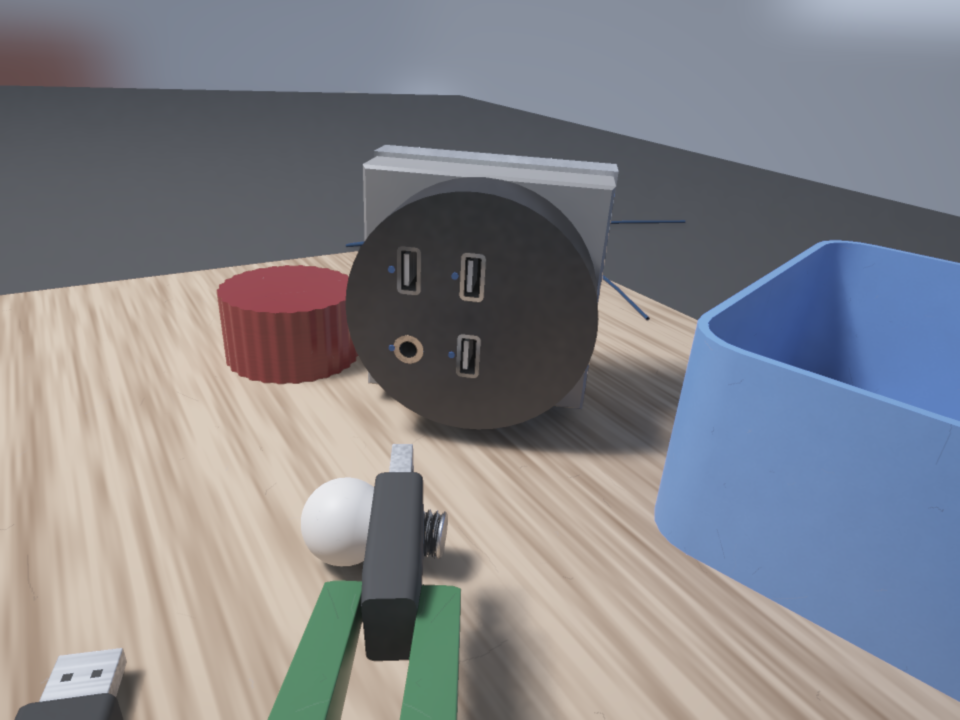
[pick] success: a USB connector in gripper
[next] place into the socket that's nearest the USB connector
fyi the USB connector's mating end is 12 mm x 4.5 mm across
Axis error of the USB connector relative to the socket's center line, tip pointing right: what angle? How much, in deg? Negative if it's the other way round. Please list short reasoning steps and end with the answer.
Tip at (403, 465)
30 mm back along its center line: (394, 570)
If it were straight, that would be at (361, 564)
The difference has a component of 33.1 px right
At about 5.62 px/mm, that's 33.1 / 5.62 = 5.9 mm
Its back end leans asin(5.9 / 30) = 11° that way, so its tip points left
Answer: -11
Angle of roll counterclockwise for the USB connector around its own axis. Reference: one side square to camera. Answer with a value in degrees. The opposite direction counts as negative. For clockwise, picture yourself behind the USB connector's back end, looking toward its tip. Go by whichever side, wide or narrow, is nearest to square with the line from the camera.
+5
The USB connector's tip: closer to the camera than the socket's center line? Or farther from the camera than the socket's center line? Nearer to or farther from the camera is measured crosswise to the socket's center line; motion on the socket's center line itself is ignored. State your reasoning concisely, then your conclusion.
Tip at (403, 465), socket at (468, 356)
Gap along the axis ≈ 64.6 mm
Pushed straight in, it lands at (455, 342)
Its miss has a component of 7.9 px closer to the camera
Scale that way ≈ 2.87 px/mm
Offset = 7.9 / 2.87 = 2.8 mm
Answer: closer
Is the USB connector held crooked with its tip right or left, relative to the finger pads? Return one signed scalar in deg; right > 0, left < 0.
-5
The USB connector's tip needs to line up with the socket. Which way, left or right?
right
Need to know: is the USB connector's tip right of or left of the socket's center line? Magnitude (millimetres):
left, 5.3 mm
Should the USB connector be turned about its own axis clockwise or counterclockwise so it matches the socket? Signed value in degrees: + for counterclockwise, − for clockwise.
-2
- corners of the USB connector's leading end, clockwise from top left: (392, 443), (413, 443), (414, 486), (394, 487)
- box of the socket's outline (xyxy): [459, 337, 476, 374]
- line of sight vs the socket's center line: 28°
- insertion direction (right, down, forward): [0.14, -0.44, 0.89]
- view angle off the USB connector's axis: 38°
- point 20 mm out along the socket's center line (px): (457, 387)
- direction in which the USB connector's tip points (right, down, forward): [-0.05, -0.48, 0.88]
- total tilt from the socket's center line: 11°
